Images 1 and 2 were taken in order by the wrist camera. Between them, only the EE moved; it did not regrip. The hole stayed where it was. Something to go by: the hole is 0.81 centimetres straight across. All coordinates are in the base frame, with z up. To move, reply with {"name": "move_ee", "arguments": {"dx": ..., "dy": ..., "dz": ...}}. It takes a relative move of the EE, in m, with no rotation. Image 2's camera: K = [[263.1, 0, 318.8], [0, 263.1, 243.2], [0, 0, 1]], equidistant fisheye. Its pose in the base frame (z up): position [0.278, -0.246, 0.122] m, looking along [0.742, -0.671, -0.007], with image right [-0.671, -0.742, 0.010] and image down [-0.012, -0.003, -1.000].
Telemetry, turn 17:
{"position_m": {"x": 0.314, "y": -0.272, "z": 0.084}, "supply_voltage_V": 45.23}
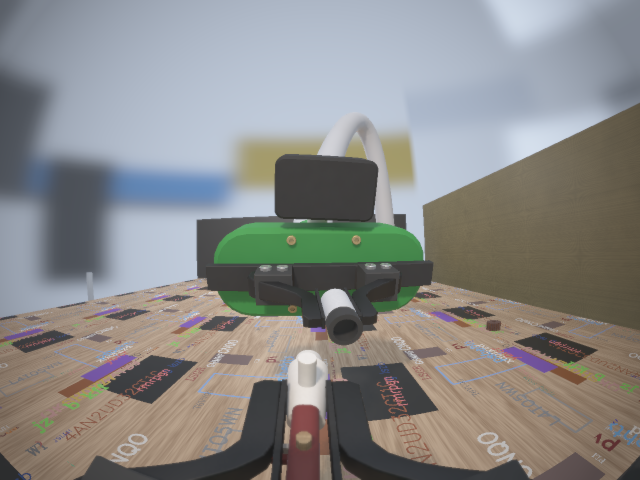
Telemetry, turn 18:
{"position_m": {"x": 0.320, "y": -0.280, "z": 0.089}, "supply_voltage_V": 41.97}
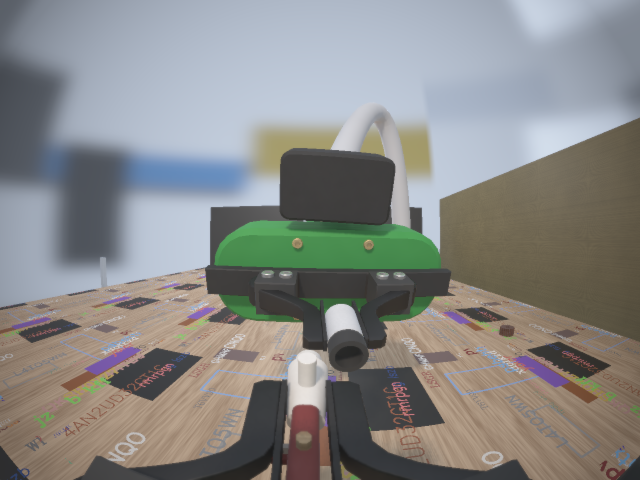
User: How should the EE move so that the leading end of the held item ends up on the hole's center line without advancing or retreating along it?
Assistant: {"name": "move_ee", "arguments": {"dx": -0.007, "dy": -0.009, "dz": 0.000}}

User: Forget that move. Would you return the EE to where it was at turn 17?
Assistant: {"name": "move_ee", "arguments": {"dx": -0.006, "dy": 0.008, "dz": -0.005}}
